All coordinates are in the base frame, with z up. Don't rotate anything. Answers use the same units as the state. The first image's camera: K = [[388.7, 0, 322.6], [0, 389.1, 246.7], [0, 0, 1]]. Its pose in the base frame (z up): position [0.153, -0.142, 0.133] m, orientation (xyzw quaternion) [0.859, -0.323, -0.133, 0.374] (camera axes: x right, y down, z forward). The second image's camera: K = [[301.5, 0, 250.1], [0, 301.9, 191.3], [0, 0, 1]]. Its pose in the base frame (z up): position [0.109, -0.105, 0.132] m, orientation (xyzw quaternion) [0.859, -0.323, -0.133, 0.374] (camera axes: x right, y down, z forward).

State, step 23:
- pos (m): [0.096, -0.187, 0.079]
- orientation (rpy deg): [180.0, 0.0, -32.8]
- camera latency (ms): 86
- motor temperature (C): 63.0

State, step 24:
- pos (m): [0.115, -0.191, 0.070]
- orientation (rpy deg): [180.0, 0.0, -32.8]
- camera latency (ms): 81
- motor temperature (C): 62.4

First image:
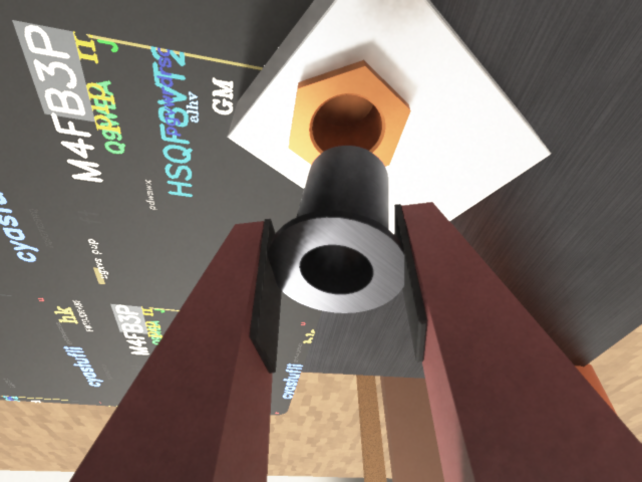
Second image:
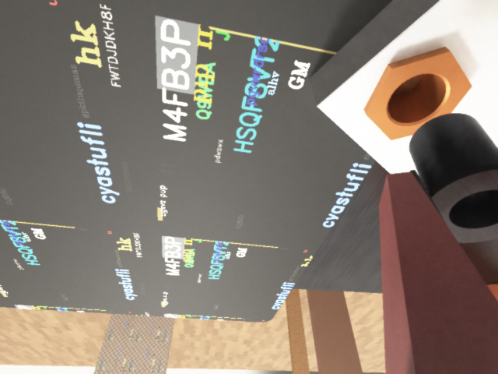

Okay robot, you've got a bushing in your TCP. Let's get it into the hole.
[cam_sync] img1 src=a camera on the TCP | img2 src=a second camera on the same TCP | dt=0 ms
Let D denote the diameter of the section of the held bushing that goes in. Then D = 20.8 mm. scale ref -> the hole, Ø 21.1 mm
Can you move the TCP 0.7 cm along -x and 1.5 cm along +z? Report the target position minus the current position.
[-0.007, 0.000, 0.015]
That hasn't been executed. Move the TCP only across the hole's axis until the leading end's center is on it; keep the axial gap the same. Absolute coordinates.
[0.116, -0.192, 0.070]
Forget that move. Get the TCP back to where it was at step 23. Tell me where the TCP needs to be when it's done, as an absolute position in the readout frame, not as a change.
[0.096, -0.187, 0.079]
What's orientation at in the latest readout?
[180.0, 0.0, -32.8]
